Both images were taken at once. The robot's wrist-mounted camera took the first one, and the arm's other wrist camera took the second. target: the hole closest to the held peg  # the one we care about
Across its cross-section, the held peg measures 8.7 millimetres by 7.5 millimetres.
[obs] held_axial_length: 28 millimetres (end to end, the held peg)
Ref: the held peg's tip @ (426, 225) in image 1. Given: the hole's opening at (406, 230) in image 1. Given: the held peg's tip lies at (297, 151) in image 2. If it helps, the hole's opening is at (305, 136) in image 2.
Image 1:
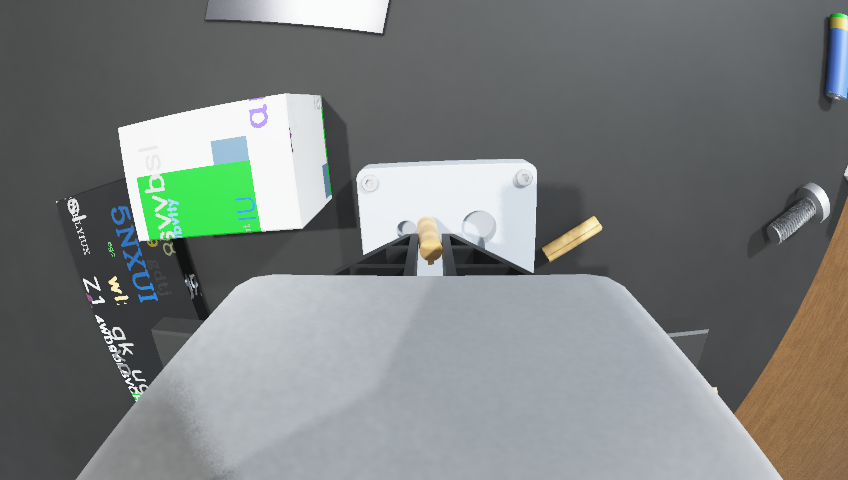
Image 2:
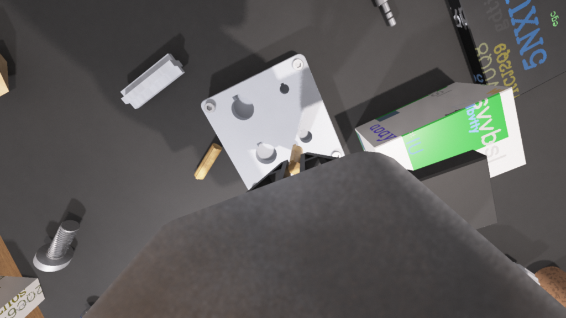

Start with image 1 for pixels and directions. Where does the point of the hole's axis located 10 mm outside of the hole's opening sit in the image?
(405, 238)
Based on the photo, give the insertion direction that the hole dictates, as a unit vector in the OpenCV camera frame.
[0.01, -0.31, 0.95]
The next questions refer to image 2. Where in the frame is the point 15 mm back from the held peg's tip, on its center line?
(296, 159)
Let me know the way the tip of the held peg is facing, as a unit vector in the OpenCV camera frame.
[0.06, -0.36, 0.93]
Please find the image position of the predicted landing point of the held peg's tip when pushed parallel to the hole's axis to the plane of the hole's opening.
(297, 147)
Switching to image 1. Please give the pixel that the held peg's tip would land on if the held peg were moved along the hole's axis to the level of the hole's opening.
(426, 219)
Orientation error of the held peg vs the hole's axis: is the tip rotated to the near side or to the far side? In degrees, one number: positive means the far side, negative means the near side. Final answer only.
+0.5
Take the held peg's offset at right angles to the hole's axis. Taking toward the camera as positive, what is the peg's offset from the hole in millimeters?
5.3 mm
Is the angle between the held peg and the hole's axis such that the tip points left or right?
left
